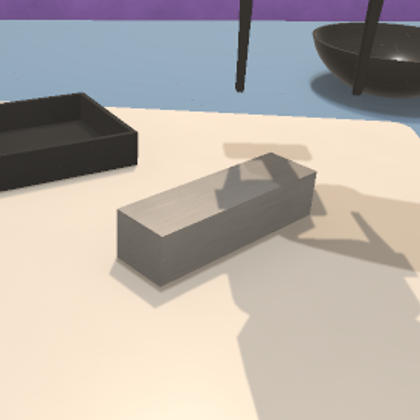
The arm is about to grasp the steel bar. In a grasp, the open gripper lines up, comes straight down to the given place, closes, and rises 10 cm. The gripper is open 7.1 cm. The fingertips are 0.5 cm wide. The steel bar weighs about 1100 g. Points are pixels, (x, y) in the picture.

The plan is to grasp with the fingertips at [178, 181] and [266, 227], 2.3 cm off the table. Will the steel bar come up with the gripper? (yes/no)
yes
